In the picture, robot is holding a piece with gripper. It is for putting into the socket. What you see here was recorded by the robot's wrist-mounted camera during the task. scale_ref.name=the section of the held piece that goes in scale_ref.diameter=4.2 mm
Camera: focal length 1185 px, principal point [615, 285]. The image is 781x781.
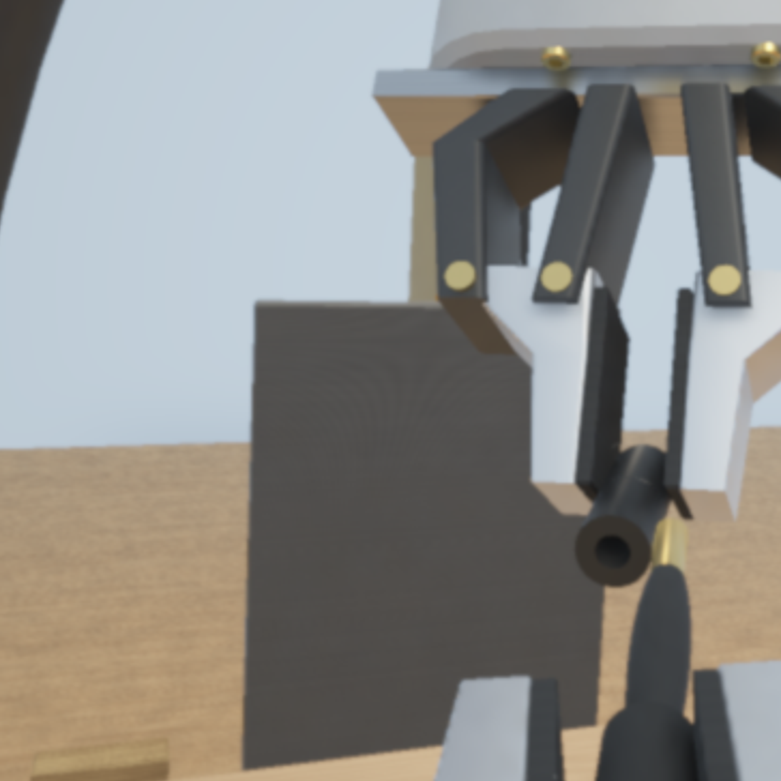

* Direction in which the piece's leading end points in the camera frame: [0.09, -0.25, 0.96]

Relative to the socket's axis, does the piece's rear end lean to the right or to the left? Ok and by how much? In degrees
Right, 6 degrees

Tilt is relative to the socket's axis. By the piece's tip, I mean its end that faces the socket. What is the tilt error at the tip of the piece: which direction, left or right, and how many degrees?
Left, 6°

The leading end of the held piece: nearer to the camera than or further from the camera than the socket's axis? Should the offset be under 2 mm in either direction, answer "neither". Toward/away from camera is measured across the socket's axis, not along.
Nearer
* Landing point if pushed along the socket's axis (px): [672, 530]
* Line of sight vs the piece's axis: 26 degrees
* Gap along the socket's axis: 0.7 mm
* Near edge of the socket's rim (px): [618, 536]
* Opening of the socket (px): [612, 551]
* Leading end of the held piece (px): [671, 532]

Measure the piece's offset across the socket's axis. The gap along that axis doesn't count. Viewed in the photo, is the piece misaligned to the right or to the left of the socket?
Right
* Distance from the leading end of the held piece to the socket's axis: 8.7 mm
